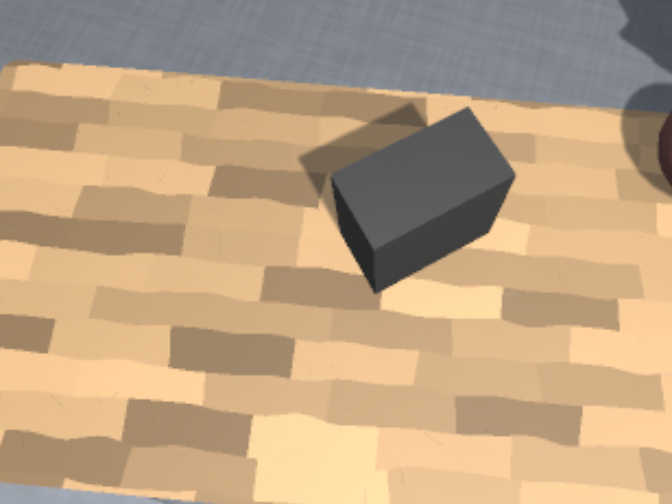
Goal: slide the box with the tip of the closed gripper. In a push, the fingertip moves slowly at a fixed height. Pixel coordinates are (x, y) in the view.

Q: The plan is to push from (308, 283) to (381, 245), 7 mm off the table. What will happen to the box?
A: It slides along with almost no turn.
